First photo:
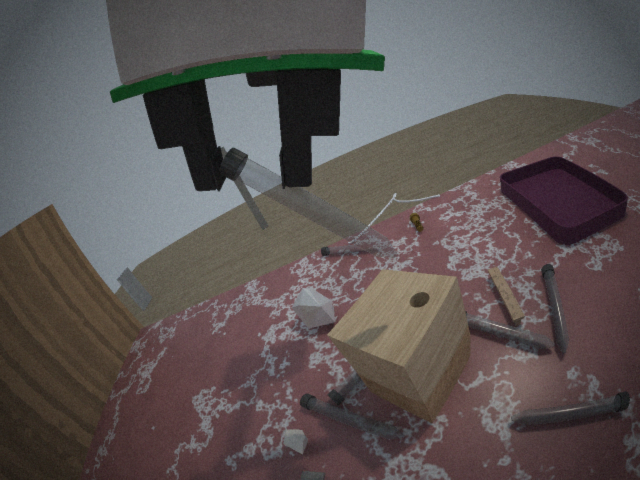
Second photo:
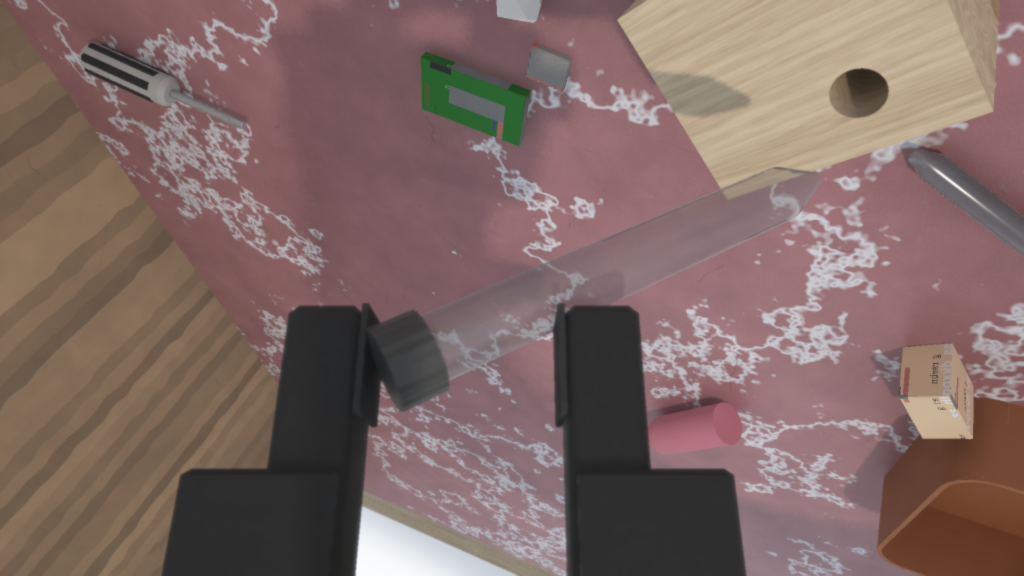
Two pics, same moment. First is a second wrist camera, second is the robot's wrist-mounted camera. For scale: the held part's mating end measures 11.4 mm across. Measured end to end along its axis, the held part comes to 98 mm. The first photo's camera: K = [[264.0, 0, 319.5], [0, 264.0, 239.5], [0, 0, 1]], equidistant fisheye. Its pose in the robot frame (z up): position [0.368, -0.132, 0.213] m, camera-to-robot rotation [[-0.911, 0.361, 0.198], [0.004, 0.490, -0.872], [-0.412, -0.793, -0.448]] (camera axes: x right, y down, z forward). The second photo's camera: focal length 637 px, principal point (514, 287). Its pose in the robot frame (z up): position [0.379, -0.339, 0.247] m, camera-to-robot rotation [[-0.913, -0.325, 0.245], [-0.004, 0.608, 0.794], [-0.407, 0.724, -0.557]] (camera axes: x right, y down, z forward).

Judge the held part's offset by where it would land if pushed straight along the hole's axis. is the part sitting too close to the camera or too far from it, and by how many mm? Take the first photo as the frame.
too close to the camera, 1.6 mm

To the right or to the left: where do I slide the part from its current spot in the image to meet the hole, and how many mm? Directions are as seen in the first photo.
To the right, 2.6 mm

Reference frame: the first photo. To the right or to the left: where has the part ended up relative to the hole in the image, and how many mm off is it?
To the left, 2.6 mm

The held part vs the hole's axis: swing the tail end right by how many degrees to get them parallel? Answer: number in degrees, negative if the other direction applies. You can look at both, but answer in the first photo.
+30.6

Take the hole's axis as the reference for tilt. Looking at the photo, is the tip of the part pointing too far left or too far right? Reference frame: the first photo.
It's pointing too far right.
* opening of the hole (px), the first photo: (419, 299)
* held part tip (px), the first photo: (395, 255)
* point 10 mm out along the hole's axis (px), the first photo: (414, 288)
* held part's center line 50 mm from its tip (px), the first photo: (313, 208)
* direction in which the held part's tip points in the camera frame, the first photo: [0.86, 0.47, 0.20]
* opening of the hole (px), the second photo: (858, 93)
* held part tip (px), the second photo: (815, 178)
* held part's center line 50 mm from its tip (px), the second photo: (626, 262)
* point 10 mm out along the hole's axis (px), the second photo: (851, 113)
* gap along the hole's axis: 37.1 mm
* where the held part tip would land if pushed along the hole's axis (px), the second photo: (844, 96)
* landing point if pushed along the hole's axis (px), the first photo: (416, 303)

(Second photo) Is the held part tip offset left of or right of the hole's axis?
left

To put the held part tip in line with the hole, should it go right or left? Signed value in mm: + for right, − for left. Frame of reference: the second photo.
+2.8

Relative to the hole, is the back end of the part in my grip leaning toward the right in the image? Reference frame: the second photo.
No

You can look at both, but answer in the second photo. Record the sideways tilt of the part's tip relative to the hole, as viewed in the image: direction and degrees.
Right, 30.5°
